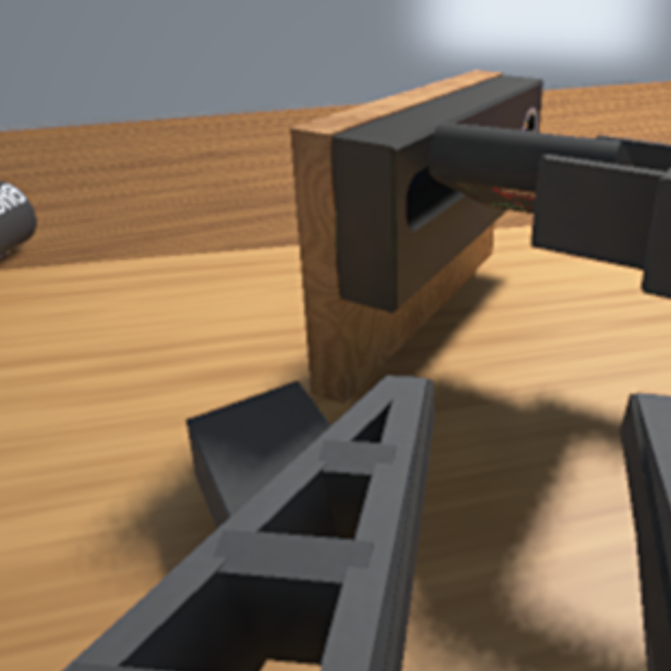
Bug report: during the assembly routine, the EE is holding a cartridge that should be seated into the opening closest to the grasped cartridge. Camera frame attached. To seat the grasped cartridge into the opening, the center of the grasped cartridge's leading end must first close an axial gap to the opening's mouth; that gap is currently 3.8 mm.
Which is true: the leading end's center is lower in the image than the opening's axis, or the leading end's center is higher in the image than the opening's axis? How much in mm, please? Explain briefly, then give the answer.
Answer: Leading end at [468, 170], opening at [453, 178]
Gap along the axis ≈ 3.8 mm
Pushed straight in, it lands at [456, 168]
Its miss has a component of 10.7 px toward the top of the picture
Scale that way ≈ 3.3 px/mm
Offset = 10.7 / 3.3 = 3.2 mm
So: 3.2 mm higher

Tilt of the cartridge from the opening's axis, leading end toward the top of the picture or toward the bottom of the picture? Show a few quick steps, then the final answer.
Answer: Leading end at [468, 170]
20 mm back along its center line: [531, 178]
If it were straight, that would be at [531, 180]
The difference has a component of 2.0 px toward the top of the picture
At about 3.47 px/mm, that's 2.0 / 3.47 = 0.6 mm
Its tail end leans asin(0.6 / 20) = 2° that way, so its leading end points toward the bottom of the picture
So: down

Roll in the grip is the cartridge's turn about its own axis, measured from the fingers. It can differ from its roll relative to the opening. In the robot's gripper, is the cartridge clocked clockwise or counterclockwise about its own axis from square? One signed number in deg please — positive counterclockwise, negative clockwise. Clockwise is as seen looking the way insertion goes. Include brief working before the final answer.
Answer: Across its leading end, its midline runs from [463, 194] to [473, 145]
Square in the fingers, that would run from [466, 194] to [469, 144]
So it's rolled about 21° clockwise
So: -21

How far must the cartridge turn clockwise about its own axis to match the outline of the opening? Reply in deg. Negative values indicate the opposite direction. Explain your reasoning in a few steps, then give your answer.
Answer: Across its leading end, its midline runs from [463, 194] to [473, 145]
Matched to the opening, that would run from [468, 193] to [468, 145]
So it's rolled about 29° clockwise
So: -29
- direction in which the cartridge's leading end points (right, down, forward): [-0.91, -0.16, 0.39]
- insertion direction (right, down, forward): [-0.90, -0.19, 0.38]
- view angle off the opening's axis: 66 degrees
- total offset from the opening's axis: 3.6 mm
